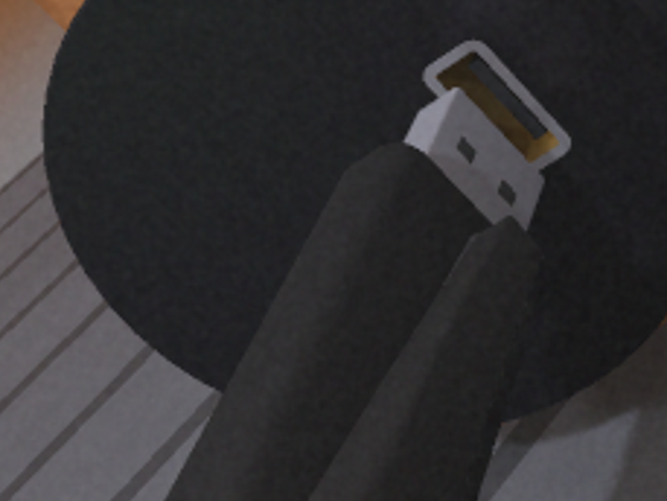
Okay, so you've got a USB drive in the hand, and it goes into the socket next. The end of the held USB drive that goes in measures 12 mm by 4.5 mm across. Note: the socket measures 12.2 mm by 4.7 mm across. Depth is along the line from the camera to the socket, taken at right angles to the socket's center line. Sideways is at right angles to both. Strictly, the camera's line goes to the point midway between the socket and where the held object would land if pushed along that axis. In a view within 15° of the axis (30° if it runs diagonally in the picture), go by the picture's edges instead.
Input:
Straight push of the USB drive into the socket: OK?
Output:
Yes. It's lined up and straight, so slide it straight in.
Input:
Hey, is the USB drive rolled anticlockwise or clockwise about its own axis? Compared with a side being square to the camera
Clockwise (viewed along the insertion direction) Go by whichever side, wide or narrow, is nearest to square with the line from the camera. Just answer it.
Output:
clockwise
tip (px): (483,145)
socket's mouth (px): (498,109)
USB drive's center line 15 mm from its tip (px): (435,257)
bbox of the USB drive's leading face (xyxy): [418, 84, 547, 204]
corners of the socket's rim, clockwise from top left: (433,75), (474,48), (561,143), (520,169)
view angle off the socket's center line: 35.5 deg
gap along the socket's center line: 5.5 mm
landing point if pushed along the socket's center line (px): (498,109)
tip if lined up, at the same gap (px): (482,145)
